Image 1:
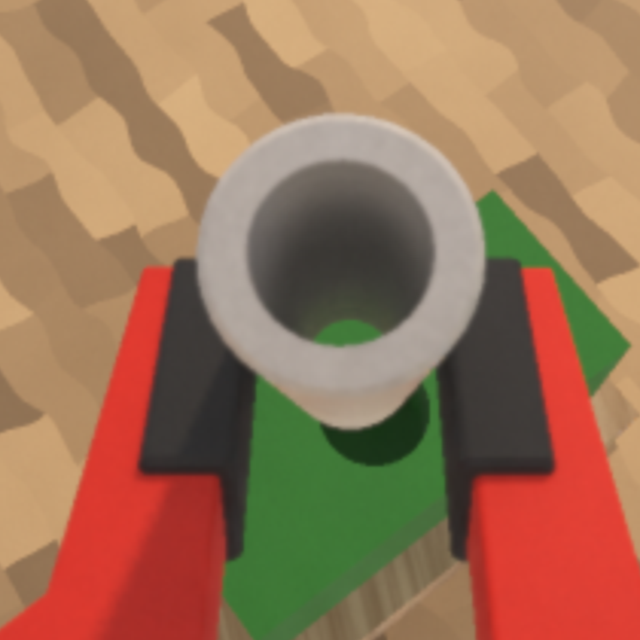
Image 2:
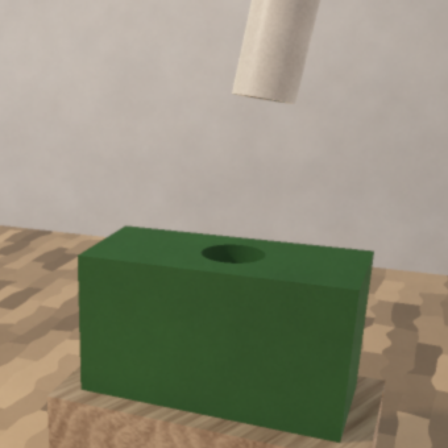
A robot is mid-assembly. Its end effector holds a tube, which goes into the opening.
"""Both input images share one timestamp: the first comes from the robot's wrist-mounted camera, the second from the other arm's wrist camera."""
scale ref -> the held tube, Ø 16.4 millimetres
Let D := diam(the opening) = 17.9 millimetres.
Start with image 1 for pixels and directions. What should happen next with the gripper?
Tilt the tube's top 11° toward the top of the picture, pivoting on its lower end. Shift the tube 4.0 mm right and 3.8 mm toward the top of the picture. Then guide it straight in.

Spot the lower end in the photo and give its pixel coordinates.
x=349, y=362

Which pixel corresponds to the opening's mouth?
x=374, y=410

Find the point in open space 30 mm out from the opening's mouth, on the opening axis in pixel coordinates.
x=378, y=358

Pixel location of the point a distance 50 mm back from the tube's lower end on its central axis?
x=346, y=320

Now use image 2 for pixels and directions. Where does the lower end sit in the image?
x=263, y=98

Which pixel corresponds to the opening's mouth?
x=233, y=253

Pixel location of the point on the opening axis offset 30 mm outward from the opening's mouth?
x=239, y=144

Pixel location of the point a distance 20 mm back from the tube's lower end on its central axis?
x=282, y=15

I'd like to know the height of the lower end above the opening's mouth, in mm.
41.7 mm

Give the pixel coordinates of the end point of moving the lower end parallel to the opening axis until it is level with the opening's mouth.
x=253, y=255

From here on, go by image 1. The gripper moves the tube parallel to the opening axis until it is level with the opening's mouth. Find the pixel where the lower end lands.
x=349, y=433
